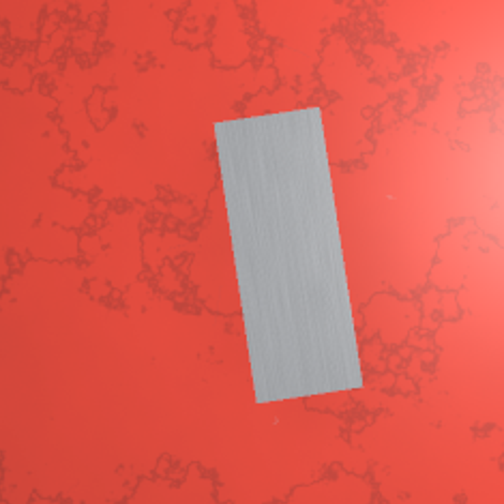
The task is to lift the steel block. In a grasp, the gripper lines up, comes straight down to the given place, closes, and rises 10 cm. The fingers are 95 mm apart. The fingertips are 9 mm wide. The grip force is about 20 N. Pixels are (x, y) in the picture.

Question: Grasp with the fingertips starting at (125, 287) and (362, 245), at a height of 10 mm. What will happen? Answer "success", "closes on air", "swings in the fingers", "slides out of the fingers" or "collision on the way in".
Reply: success
